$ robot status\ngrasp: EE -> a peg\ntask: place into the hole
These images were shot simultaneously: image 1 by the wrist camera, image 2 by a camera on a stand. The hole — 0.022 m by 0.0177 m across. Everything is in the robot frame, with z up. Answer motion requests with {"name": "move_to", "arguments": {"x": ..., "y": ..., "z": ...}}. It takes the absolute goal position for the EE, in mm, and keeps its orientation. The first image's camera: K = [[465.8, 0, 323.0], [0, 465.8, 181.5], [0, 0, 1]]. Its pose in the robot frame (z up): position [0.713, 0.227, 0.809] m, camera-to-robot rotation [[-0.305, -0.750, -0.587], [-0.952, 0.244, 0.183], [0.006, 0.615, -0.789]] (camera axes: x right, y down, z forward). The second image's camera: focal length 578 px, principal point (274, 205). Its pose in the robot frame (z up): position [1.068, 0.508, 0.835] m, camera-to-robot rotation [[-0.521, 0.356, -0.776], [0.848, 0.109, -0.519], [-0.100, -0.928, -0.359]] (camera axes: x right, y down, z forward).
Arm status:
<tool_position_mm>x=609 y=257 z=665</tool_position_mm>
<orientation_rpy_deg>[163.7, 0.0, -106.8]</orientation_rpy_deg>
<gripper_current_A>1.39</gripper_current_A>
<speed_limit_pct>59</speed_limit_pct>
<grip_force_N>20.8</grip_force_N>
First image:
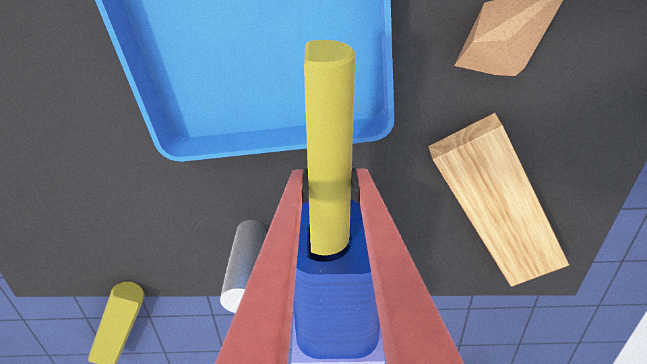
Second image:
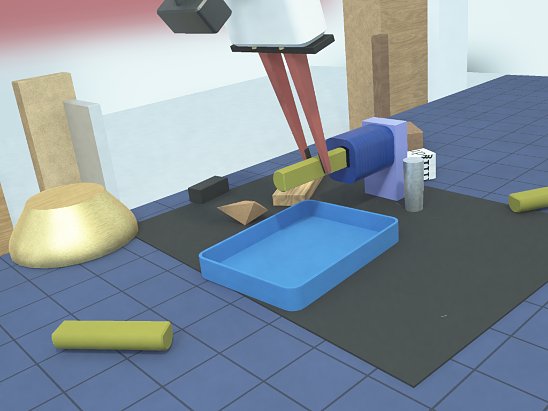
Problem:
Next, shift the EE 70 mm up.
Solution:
{"name": "move_to", "arguments": {"x": 609, "y": 257, "z": 735}}
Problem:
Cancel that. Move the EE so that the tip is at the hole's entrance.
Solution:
{"name": "move_to", "arguments": {"x": 607, "y": 258, "z": 664}}
